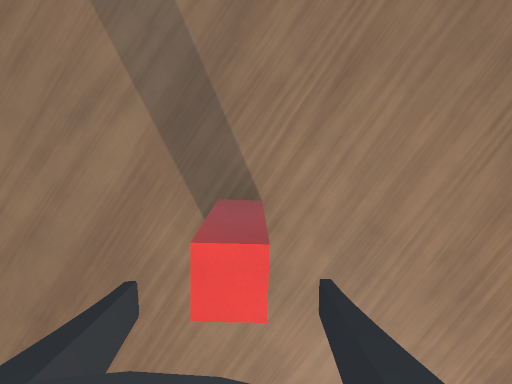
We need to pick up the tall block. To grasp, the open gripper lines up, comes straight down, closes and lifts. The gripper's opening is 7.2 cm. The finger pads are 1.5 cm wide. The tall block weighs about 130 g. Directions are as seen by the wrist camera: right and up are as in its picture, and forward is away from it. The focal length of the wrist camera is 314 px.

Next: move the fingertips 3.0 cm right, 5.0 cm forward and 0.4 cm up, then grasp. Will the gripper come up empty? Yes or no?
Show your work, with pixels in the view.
Open fingertips: (225, 260) and (354, 259)
Their height above the table: 7.6 cm
Way in: a finger hits the tall block at (219, 301).
Answer: Yes
